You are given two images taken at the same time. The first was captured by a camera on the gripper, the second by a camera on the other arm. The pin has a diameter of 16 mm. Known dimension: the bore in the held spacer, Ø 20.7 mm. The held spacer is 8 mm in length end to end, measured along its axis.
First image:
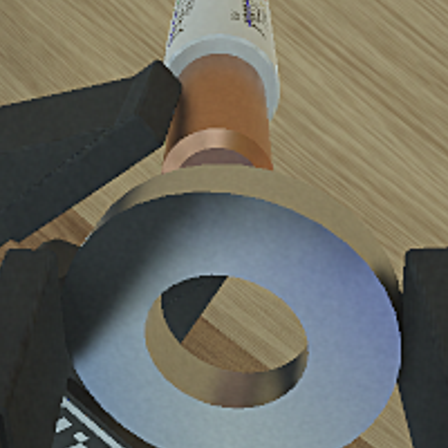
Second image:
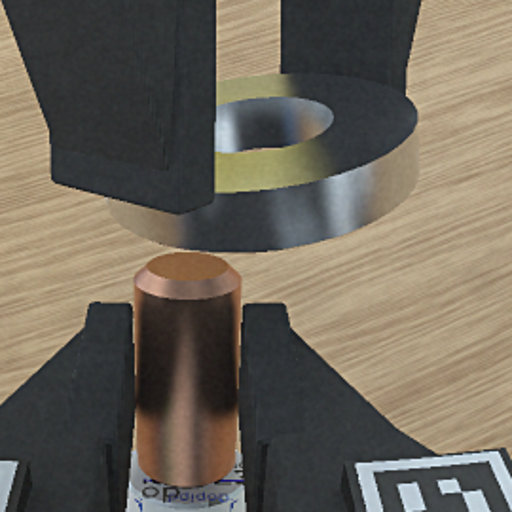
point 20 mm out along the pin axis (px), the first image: (215, 260)
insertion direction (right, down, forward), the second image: [0.00, 0.99, 0.13]
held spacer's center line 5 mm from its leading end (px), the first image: (230, 331)
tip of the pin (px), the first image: (217, 186)
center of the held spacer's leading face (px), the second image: (262, 176)
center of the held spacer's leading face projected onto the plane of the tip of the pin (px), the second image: (259, 277)
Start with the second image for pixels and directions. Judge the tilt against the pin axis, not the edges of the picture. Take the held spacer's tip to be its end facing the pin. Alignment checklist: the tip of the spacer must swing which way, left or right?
left
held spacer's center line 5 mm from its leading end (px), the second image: (258, 142)
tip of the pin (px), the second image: (187, 265)
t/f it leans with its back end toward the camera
true
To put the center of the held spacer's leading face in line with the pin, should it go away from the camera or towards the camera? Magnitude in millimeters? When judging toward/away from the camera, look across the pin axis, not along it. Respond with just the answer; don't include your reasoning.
away, 4.4 mm
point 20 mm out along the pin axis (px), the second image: (188, 133)
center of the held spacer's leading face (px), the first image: (237, 310)
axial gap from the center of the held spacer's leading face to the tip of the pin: 14.9 mm
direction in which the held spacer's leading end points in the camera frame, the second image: [0.13, 0.95, 0.27]
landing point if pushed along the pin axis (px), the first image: (236, 253)
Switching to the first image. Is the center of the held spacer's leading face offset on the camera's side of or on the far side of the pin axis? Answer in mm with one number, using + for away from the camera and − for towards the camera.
10.9
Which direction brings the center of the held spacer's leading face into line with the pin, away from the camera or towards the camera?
towards
